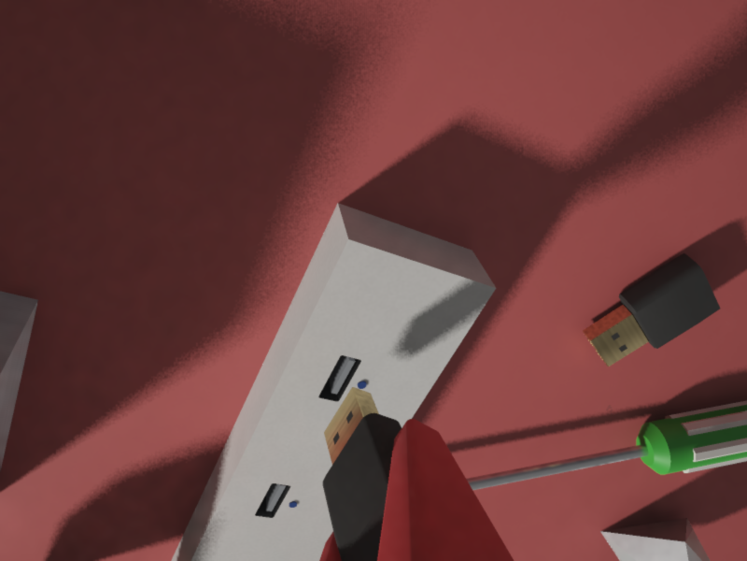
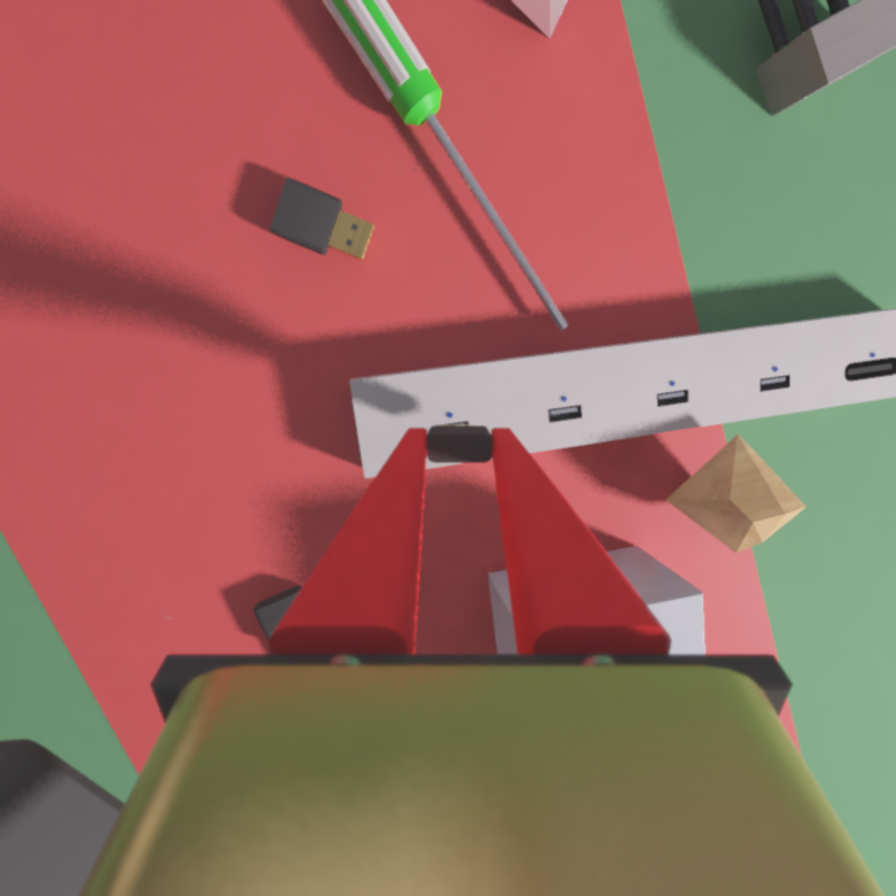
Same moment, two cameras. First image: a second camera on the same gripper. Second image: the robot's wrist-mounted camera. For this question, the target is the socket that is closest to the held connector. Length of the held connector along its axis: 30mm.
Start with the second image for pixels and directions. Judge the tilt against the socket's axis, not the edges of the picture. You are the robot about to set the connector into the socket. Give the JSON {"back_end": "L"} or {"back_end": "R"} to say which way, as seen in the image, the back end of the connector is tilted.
{"back_end": "L"}
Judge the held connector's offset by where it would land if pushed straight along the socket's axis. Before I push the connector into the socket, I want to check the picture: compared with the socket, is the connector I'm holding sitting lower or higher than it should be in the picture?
higher
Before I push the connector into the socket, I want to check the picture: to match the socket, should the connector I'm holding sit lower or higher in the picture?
lower
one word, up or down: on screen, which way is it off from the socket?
up
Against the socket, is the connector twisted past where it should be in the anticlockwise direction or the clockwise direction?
clockwise
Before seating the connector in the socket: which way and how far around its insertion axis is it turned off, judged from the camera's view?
clockwise 7°
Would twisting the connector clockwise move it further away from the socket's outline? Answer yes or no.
Yes
